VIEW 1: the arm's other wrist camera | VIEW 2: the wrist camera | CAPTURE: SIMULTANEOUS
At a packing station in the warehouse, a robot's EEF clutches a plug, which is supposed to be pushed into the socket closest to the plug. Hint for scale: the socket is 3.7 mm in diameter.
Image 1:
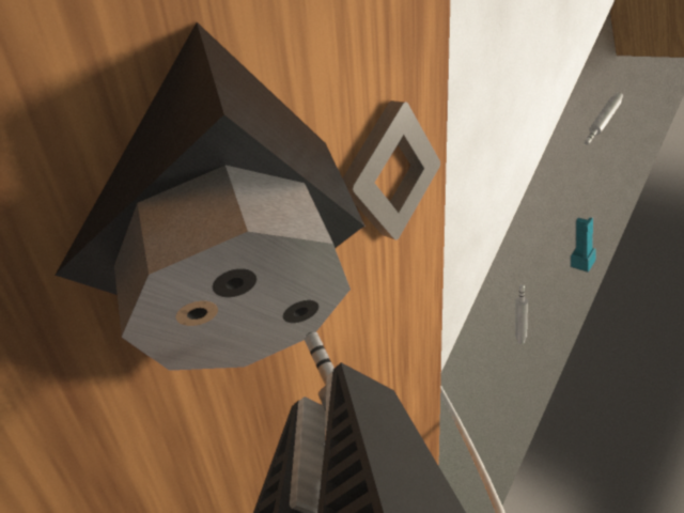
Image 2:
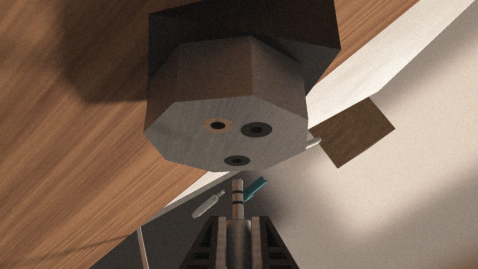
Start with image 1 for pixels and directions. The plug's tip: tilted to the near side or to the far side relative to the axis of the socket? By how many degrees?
Near side, 3.2°
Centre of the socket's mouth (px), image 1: (300, 311)
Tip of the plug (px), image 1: (309, 334)
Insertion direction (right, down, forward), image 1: [-0.35, -0.74, 0.58]
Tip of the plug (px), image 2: (237, 179)
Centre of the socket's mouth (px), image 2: (237, 160)
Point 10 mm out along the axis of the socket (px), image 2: (237, 188)
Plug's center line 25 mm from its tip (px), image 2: (239, 257)
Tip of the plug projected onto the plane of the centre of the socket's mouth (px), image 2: (237, 160)
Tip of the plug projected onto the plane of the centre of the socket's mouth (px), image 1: (301, 311)

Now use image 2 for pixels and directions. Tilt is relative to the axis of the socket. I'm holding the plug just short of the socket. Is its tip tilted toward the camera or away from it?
Toward the camera.

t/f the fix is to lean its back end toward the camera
true
